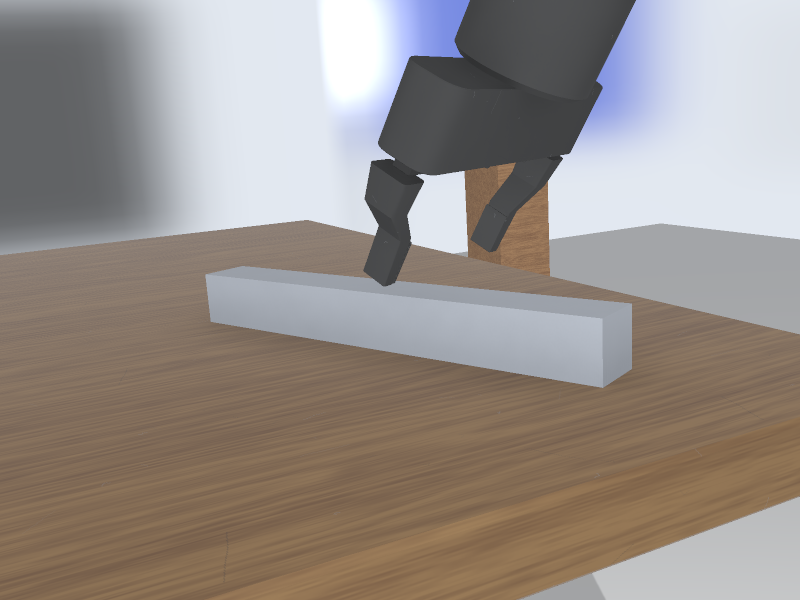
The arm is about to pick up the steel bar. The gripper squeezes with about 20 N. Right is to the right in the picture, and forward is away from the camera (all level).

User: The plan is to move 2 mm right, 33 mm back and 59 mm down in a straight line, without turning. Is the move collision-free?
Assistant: No.
